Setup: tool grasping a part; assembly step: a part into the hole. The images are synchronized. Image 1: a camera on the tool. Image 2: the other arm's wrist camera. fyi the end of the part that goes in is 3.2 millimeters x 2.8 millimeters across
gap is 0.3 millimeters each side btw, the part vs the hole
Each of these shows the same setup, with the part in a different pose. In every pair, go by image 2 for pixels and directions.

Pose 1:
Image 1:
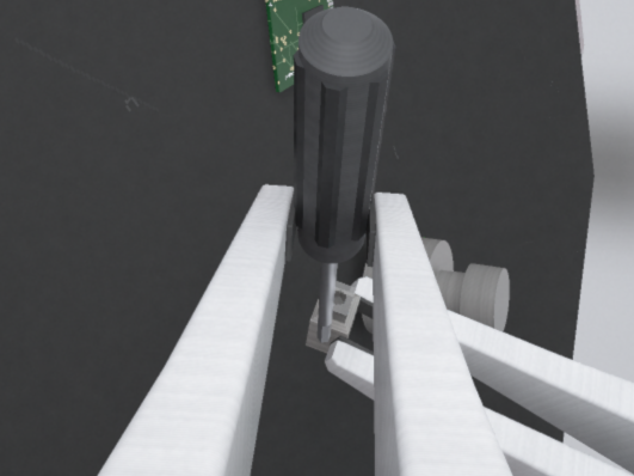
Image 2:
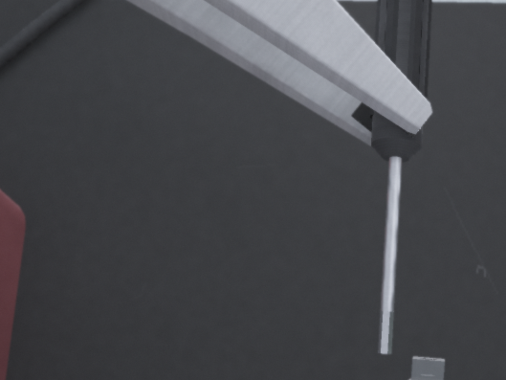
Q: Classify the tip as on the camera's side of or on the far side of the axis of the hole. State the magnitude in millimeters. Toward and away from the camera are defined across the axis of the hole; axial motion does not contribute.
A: Far side, 0.5 mm
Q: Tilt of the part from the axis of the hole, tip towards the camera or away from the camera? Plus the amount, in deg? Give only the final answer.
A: Towards, 3 deg

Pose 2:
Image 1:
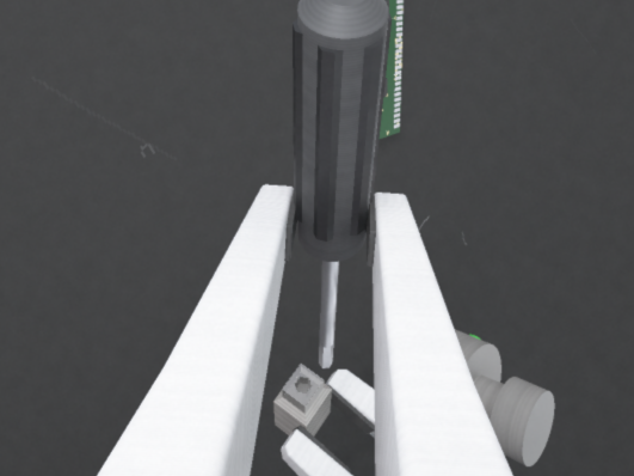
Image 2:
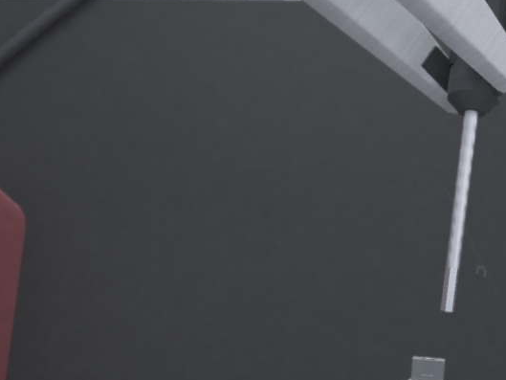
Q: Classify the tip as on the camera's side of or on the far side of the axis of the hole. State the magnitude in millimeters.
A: Camera's side, 3.7 mm
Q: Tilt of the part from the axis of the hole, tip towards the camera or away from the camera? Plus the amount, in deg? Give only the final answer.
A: Towards, 2 deg

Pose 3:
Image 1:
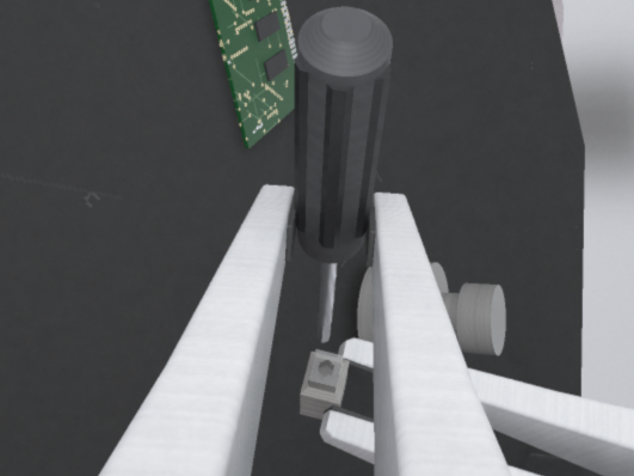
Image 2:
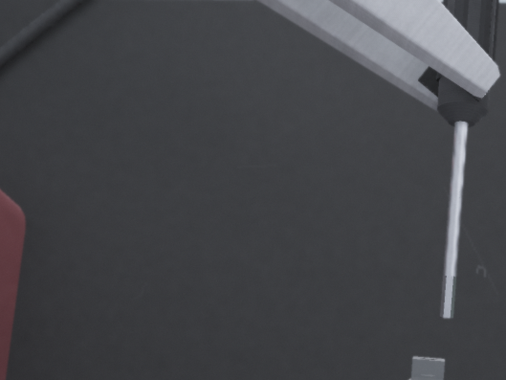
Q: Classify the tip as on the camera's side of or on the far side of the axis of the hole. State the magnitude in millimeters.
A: Far side, 1.9 mm
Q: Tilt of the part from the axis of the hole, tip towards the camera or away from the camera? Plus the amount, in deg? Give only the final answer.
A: 0 deg

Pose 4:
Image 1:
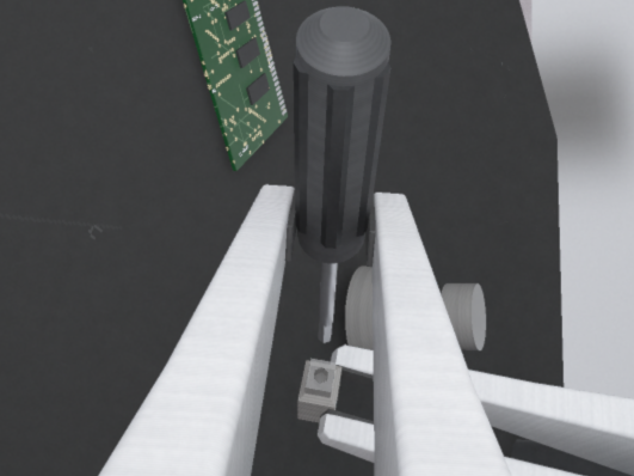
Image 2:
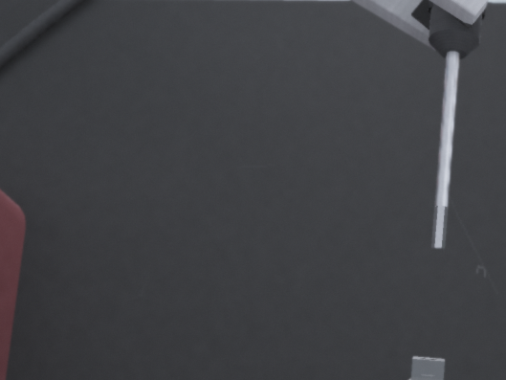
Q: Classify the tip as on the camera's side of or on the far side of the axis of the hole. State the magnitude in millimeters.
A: Camera's side, 0.2 mm
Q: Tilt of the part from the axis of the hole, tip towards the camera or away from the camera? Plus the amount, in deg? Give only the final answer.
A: 0 deg

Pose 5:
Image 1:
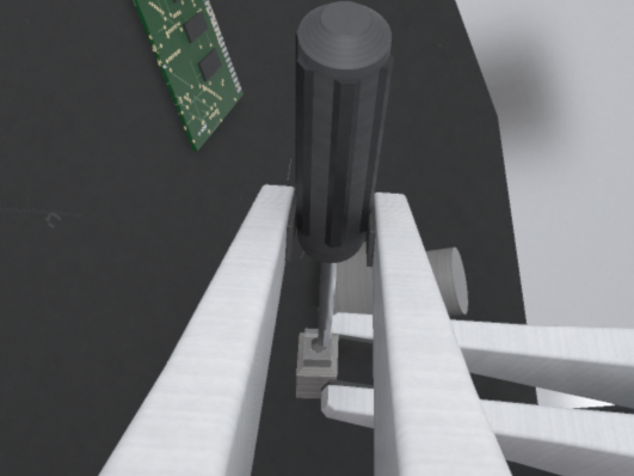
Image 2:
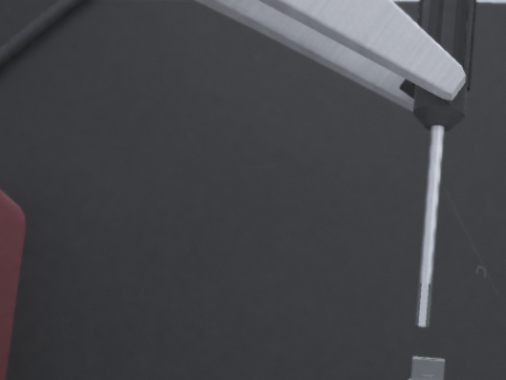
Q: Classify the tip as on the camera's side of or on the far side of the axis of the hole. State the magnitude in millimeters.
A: Camera's side, 1.1 mm
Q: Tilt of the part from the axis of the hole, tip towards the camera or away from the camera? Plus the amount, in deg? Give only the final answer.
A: 0 deg
